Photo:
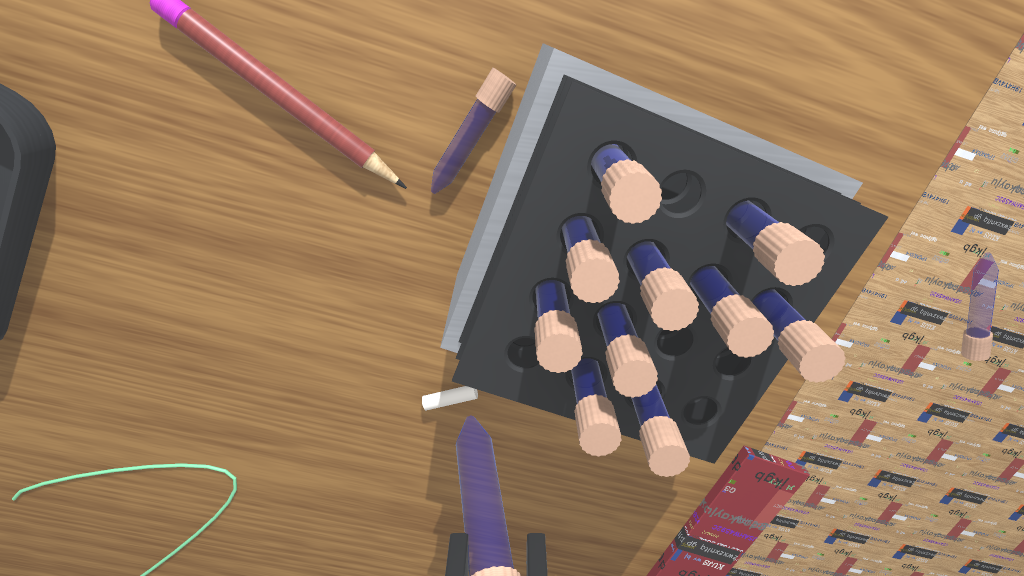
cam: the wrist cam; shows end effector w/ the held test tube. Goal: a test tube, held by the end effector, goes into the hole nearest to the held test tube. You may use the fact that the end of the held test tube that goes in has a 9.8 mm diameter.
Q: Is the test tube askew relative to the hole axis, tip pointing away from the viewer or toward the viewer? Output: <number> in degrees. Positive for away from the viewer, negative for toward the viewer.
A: -10

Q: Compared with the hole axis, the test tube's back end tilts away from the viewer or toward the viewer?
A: Away

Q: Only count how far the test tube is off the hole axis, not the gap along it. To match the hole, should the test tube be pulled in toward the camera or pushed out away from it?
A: Pulled in

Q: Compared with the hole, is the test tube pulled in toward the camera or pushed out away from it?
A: Pushed out

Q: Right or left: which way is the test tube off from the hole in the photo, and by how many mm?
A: Left, 16.1 mm

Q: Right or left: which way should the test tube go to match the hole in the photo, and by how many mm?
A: Right, 16.1 mm

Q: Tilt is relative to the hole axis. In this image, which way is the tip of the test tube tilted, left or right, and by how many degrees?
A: Left, 10 degrees

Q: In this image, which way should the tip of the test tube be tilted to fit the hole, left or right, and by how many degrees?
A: Right, 10 degrees
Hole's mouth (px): [525, 354]
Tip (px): [470, 418]
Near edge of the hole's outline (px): [526, 338]
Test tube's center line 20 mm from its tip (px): [478, 478]
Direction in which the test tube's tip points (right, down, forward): [-0.17, -0.59, 0.79]
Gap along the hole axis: 33.3 mm
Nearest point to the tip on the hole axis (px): [527, 416]
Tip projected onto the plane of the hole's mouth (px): [477, 356]
